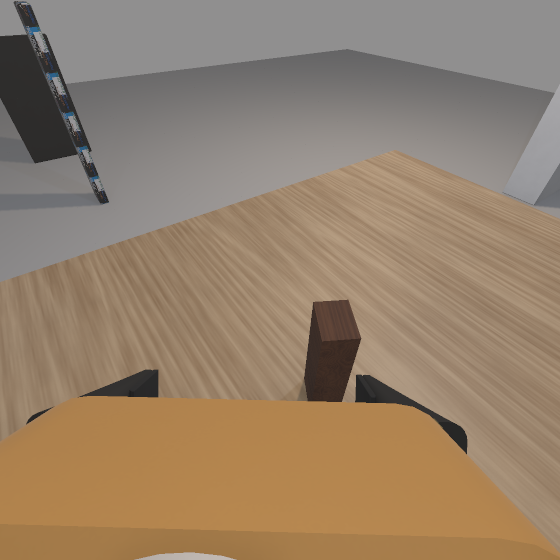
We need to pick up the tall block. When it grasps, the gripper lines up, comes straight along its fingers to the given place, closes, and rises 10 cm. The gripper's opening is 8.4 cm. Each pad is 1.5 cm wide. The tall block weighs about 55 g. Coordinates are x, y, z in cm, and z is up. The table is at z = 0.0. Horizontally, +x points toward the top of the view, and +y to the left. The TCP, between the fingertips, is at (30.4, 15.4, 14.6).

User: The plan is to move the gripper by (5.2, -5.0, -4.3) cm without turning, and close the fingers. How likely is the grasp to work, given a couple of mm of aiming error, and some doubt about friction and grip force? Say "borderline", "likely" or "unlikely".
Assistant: unlikely

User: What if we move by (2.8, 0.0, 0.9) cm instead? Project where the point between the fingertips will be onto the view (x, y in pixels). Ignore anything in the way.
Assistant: (259, 323)

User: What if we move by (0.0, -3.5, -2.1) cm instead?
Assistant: (331, 411)

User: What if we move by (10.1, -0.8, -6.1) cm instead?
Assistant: (276, 306)

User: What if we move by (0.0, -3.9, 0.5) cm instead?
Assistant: (349, 383)

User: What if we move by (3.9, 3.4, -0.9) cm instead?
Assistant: (196, 328)

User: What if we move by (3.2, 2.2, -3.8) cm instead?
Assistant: (224, 370)

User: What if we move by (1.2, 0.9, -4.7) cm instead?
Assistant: (245, 411)
